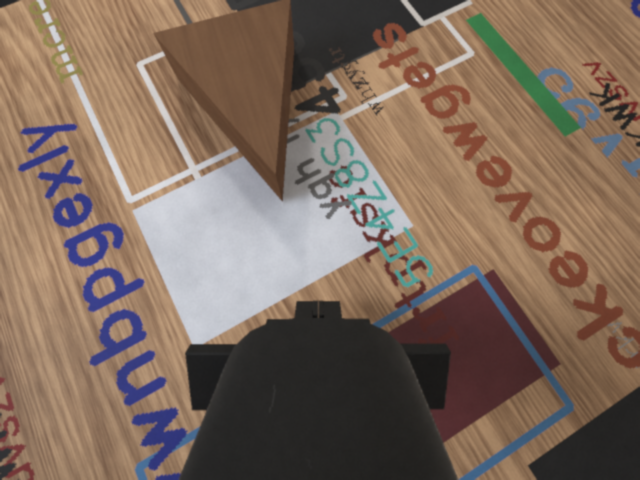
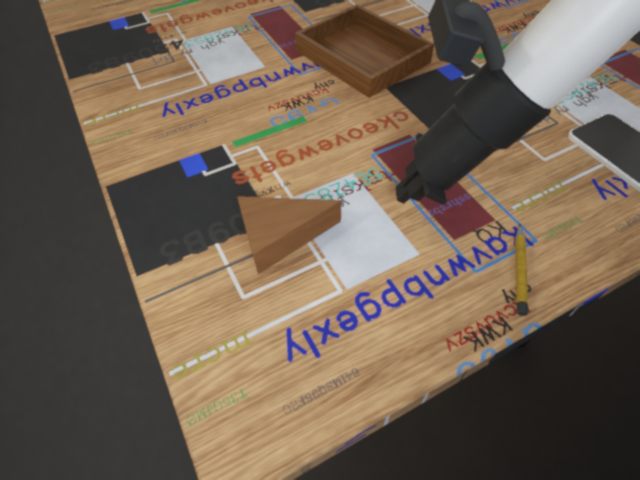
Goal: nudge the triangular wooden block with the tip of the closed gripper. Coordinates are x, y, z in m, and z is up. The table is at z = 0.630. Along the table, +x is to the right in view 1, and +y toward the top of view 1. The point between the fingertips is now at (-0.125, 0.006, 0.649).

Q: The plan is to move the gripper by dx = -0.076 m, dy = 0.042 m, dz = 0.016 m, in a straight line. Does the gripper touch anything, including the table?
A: No.

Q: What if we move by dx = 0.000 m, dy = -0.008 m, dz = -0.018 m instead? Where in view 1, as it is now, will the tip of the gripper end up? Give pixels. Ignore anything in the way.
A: (318, 329)

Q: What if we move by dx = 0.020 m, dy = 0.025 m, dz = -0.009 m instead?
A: (356, 261)
